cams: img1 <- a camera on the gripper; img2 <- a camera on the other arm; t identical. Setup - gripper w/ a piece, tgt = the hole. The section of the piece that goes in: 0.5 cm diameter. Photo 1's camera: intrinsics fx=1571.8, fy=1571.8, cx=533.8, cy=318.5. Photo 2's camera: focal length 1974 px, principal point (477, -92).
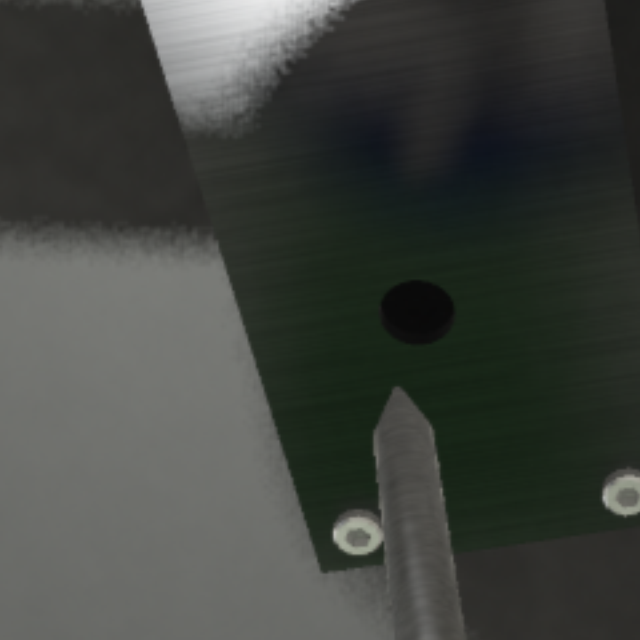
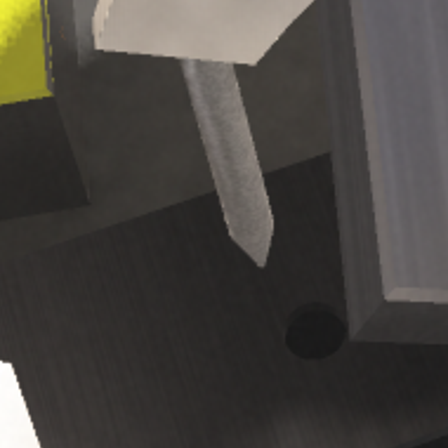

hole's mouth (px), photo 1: (417, 313)
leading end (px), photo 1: (397, 390)
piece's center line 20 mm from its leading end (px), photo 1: (415, 525)
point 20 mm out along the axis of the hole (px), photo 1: (408, 429)
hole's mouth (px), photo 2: (314, 330)
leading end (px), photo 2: (261, 264)
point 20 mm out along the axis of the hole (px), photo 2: (301, 252)
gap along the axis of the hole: 20.5 mm
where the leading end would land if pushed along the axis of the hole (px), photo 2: (278, 343)
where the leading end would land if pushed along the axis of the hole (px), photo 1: (407, 273)
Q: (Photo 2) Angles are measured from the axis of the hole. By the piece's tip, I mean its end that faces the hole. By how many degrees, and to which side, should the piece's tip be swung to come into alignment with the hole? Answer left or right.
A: 2.4 degrees, left
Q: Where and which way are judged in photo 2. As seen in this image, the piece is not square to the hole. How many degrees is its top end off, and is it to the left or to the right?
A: 2.4 degrees, to the left
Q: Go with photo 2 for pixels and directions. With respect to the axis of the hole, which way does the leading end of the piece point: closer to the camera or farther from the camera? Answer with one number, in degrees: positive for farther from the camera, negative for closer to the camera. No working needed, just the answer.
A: -6.7
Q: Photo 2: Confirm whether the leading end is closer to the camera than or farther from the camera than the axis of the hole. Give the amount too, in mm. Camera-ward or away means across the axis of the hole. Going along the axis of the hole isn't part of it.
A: 0.7 mm closer
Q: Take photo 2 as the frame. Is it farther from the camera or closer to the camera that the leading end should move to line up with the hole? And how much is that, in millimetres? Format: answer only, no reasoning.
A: 0.7 mm farther
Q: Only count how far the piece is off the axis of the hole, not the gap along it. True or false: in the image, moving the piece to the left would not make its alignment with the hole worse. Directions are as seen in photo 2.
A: False
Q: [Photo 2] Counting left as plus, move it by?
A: -4.6 mm
